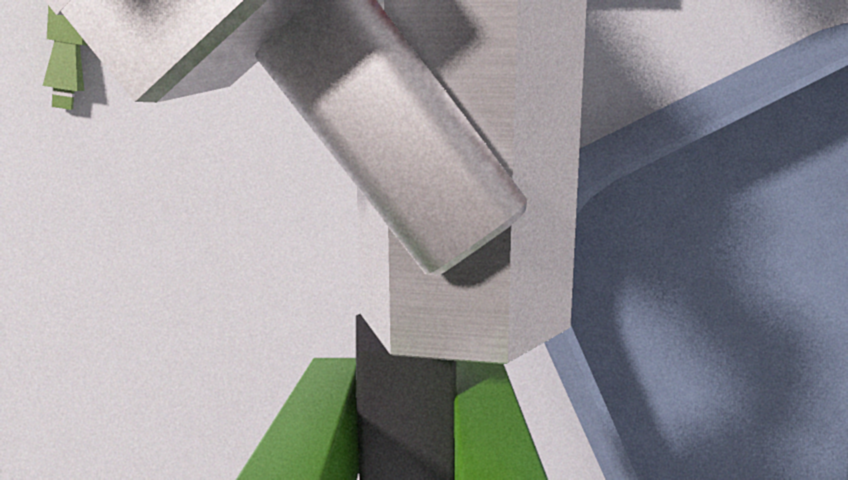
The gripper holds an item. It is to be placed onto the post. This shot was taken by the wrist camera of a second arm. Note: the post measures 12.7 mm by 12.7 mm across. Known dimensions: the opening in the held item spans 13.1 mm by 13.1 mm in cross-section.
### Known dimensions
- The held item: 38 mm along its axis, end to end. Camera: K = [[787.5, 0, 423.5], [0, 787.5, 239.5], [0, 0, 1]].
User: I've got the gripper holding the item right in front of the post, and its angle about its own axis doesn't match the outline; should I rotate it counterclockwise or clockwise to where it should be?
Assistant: Rotate it 16° counterclockwise.
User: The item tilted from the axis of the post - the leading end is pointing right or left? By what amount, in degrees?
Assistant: 0°
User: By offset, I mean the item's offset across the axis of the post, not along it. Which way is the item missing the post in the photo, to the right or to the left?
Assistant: It's missing it to the right.
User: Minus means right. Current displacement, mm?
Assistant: -7.5 mm
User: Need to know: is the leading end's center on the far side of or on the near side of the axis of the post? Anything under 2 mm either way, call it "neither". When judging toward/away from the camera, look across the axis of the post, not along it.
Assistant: Near side
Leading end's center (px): [462, 322]
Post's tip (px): [403, 329]
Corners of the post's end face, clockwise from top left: [355, 313], [446, 310], [457, 347], [355, 351]
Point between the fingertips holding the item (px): [494, 207]
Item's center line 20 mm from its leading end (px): [464, 159]
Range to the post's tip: 10.4 cm
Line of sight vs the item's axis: 68°
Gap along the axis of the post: 0.41 cm
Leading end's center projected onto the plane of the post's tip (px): [462, 353]
